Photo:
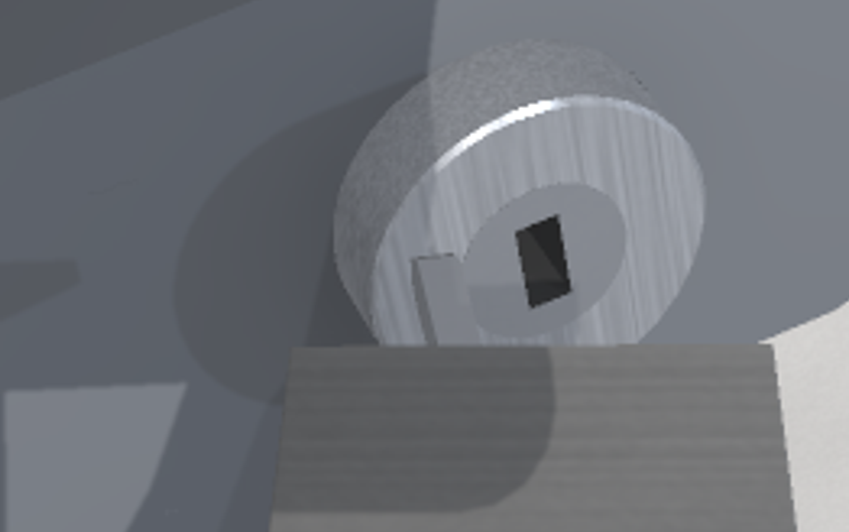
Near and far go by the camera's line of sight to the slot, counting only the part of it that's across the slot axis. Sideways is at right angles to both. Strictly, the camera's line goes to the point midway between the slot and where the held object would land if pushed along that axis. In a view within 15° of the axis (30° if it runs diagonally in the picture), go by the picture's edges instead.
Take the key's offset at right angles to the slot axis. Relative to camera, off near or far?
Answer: Near
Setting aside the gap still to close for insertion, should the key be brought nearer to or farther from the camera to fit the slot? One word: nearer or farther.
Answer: farther
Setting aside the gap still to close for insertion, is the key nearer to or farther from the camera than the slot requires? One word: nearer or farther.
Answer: nearer
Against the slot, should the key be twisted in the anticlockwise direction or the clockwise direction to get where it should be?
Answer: anticlockwise
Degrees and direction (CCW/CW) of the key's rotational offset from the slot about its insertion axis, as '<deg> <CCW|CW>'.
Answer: 9 CW
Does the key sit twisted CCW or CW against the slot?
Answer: It sits twisted 9° CW.
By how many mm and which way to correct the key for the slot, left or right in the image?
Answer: 6.3 mm right
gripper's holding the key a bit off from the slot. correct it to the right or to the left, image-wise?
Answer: to the right
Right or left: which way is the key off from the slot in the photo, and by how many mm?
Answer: Left, 6.3 mm
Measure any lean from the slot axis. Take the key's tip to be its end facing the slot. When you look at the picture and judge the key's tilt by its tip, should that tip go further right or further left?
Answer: The tip should go further left.
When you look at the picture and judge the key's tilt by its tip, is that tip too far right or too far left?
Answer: The tip is too far right.
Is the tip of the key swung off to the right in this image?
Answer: Yes.
